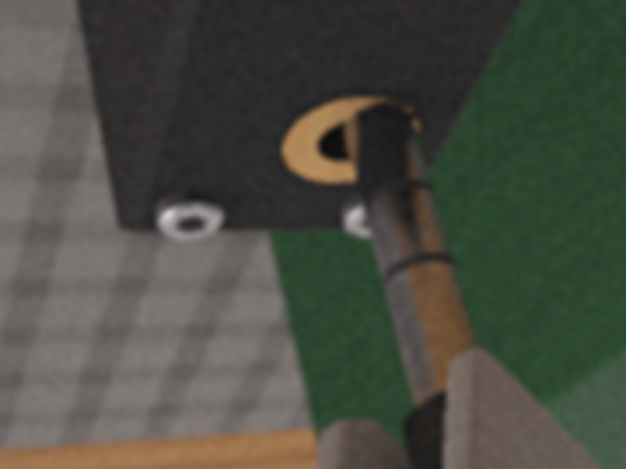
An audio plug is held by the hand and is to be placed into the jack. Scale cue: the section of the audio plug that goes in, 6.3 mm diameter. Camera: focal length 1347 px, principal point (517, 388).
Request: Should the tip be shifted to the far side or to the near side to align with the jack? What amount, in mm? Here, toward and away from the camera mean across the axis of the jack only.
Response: 2.7 mm to the far side

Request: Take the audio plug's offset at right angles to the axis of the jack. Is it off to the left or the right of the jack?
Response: right

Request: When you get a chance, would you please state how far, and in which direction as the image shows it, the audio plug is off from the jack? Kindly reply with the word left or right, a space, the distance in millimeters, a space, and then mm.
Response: right 2.7 mm

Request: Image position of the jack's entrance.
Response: (351, 140)

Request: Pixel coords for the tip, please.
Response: (376, 117)

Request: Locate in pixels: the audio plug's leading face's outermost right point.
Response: (400, 111)

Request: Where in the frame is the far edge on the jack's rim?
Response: (357, 160)

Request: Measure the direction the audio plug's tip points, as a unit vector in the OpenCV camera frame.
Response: [-0.26, -0.88, 0.40]

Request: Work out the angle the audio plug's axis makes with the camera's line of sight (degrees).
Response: 54

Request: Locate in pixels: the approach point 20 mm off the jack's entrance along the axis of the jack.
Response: (403, 329)

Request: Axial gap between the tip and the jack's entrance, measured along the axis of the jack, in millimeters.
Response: 0.2 mm

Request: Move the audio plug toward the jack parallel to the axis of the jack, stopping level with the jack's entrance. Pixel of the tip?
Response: (375, 115)

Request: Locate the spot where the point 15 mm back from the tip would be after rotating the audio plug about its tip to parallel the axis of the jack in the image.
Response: (416, 258)

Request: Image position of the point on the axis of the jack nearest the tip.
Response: (351, 142)

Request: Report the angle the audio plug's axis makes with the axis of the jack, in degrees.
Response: 1
